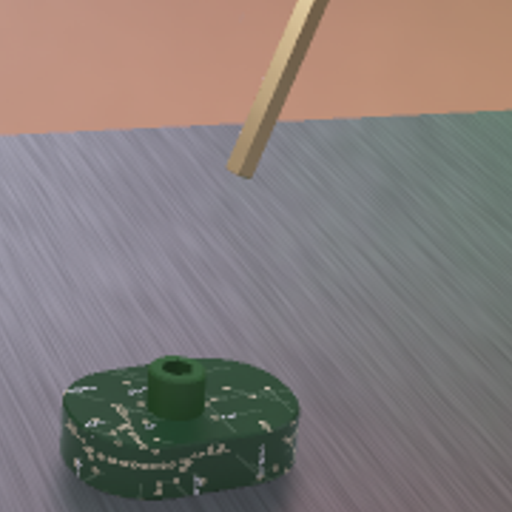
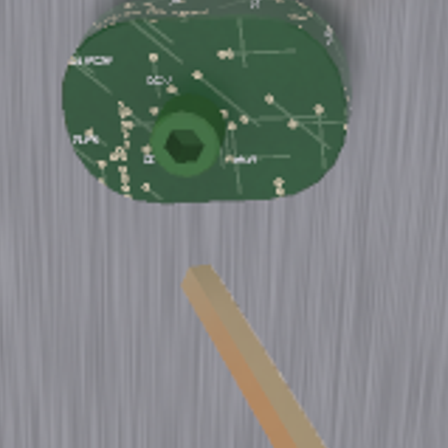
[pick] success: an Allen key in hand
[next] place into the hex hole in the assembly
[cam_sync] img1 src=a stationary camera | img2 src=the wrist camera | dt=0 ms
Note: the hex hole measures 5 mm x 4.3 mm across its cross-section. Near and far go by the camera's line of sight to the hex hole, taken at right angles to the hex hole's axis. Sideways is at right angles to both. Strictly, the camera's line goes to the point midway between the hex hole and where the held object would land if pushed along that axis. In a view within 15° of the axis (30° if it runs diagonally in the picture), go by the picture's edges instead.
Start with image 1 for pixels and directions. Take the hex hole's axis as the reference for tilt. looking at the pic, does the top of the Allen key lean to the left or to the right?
right
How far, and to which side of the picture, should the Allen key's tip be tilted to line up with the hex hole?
19° to the right
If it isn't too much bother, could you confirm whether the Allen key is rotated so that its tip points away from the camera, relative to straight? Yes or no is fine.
No
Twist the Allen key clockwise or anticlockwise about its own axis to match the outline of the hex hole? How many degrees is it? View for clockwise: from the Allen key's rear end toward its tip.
Anticlockwise, 3 deg
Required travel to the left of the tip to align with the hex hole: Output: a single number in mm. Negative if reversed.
6.7
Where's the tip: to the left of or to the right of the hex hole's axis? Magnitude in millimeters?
Right, 6.7 mm
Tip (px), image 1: (238, 173)
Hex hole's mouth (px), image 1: (177, 367)
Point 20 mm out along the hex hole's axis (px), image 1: (185, 243)
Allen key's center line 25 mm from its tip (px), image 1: (308, 12)
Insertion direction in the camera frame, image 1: [-0.01, 0.95, 0.30]
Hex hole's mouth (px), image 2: (184, 146)
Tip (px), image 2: (200, 281)
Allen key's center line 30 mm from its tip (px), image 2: (275, 406)
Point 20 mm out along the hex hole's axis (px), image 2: (157, 215)
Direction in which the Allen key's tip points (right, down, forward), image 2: [-0.35, -0.47, 0.81]
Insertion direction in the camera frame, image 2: [0.03, -0.53, 0.85]
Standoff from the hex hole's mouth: 31.3 mm
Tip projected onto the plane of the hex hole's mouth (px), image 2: (236, 165)
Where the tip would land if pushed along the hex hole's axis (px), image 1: (224, 370)
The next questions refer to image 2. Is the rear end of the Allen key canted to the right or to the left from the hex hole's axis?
Right
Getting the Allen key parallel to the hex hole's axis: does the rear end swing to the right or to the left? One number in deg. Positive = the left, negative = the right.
20
